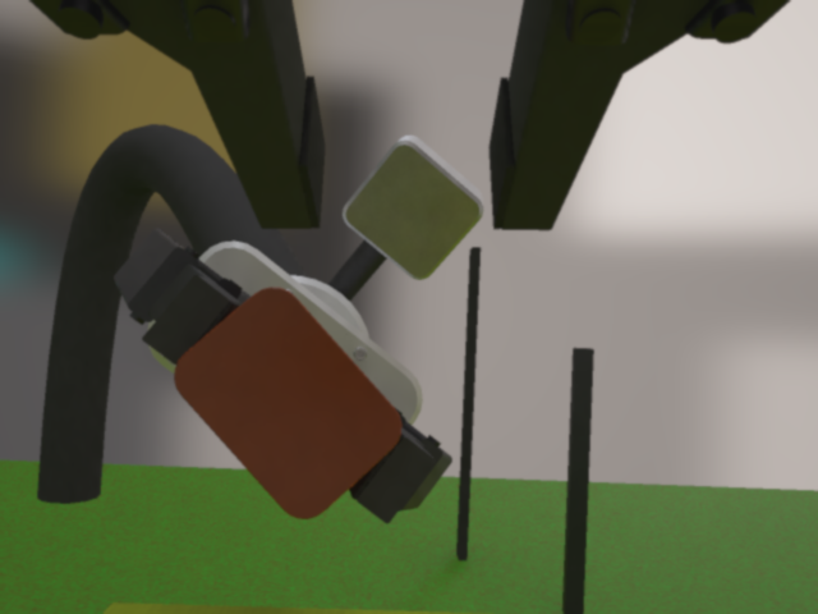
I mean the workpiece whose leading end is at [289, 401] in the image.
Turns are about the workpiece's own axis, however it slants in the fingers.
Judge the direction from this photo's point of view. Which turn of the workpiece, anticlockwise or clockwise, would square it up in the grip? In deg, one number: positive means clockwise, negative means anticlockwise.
-10
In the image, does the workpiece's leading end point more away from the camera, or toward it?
toward
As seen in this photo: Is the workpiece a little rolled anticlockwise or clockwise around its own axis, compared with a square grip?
clockwise
